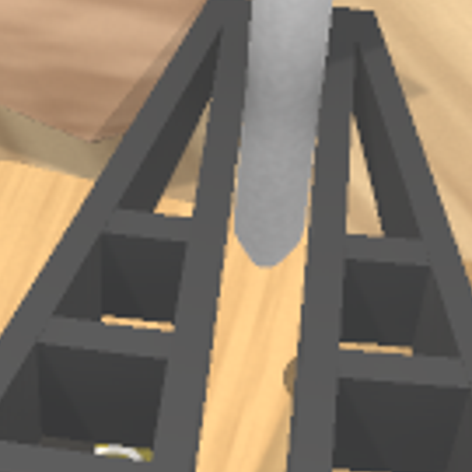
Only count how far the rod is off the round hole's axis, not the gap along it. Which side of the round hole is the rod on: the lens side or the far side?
the lens side

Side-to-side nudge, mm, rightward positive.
6.2 mm

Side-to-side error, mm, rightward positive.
-6.2 mm

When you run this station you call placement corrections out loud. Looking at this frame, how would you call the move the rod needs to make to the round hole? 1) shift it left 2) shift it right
2
